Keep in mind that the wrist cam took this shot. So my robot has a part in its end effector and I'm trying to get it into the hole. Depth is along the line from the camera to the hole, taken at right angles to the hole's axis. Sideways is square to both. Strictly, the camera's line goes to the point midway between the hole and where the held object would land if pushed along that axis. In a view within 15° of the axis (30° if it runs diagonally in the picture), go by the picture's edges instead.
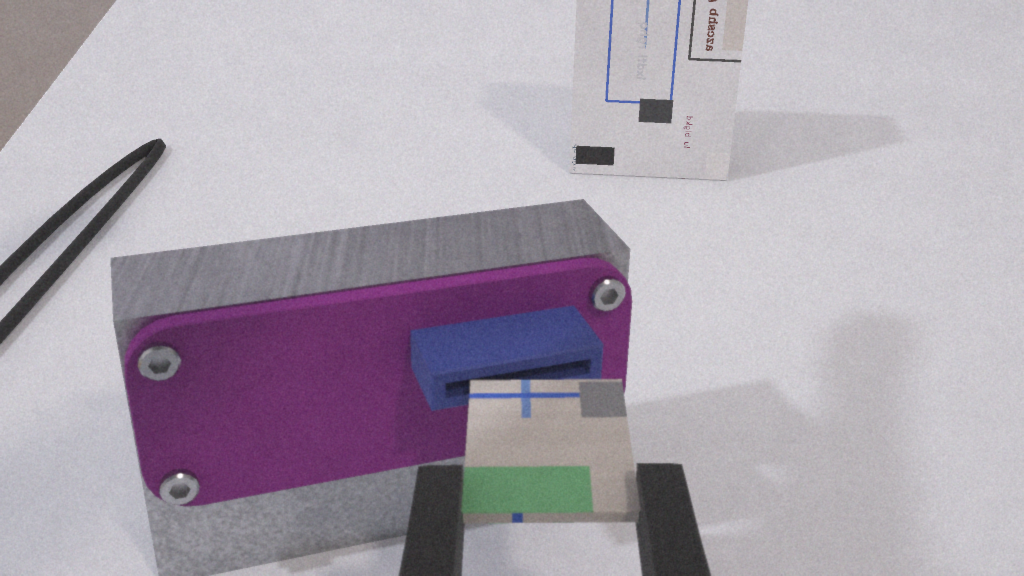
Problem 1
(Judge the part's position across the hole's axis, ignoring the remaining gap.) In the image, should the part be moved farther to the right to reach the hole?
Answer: No
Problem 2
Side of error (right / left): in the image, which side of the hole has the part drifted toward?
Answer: Right
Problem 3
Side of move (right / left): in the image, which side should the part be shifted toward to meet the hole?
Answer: Left
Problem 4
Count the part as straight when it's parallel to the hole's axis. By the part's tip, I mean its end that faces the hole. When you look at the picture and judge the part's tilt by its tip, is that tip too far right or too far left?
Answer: The tip is too far right.
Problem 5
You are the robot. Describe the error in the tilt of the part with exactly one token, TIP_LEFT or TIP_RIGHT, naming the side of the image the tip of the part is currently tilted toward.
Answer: TIP_RIGHT
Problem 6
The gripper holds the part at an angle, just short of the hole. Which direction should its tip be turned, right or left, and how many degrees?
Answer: Left, 17 degrees
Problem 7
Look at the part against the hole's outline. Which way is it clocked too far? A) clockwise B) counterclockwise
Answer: B
